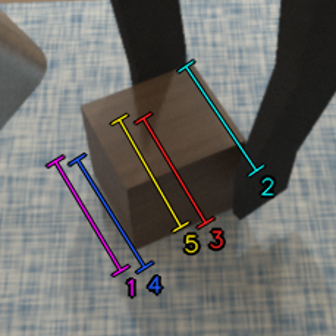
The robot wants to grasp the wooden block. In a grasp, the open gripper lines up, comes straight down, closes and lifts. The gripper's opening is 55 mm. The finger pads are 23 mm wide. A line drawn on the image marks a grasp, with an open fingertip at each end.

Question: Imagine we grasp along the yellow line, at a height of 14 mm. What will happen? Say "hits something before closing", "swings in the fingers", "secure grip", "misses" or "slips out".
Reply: secure grip
